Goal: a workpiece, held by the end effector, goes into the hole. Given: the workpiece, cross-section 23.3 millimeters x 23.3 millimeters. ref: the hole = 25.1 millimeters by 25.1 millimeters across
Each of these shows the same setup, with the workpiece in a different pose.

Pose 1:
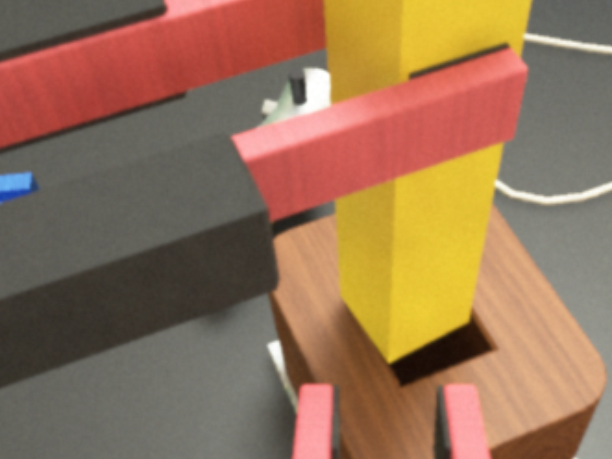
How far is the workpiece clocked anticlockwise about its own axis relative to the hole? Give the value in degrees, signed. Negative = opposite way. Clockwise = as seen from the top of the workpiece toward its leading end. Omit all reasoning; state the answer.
7.1
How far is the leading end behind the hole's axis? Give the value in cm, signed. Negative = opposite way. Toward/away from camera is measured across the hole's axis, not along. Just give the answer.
0.46
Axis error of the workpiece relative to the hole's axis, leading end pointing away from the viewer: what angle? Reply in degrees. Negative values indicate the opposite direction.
1.9
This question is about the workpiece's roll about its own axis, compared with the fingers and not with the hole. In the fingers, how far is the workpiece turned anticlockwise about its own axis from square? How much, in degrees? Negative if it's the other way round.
7.1
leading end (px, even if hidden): (403, 310)
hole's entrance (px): (425, 327)

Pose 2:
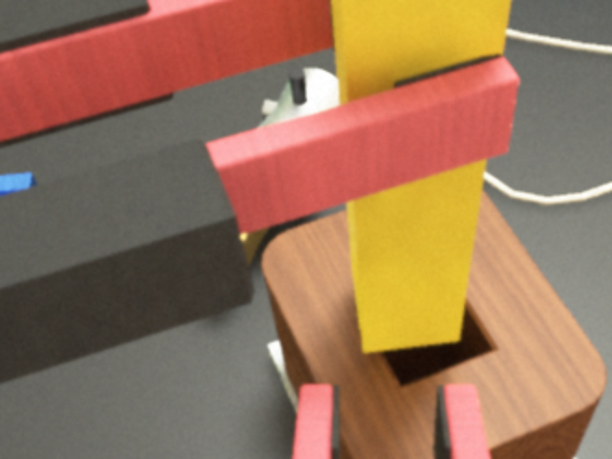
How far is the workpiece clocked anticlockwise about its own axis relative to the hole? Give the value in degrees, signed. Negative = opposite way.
-16.6
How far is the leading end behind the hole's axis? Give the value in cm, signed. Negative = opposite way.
0.38
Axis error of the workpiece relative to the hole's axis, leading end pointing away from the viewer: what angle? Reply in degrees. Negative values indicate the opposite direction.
4.5
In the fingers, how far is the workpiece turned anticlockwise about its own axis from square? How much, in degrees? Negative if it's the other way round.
-13.9
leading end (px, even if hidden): (404, 308)
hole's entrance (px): (425, 327)

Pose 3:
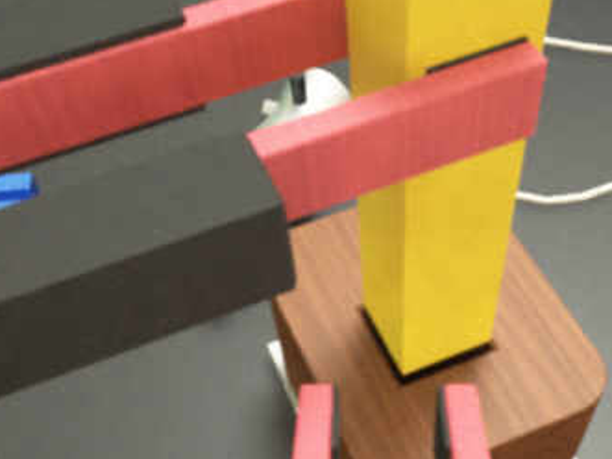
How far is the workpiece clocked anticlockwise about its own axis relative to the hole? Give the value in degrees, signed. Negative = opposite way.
0.0
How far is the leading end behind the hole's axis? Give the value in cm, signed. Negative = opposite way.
0.00
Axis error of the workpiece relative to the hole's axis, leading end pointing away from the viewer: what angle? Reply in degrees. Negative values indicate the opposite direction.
0.0
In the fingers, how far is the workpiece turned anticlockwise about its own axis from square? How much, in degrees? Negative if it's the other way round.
0.0
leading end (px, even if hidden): (425, 323)
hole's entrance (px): (425, 327)
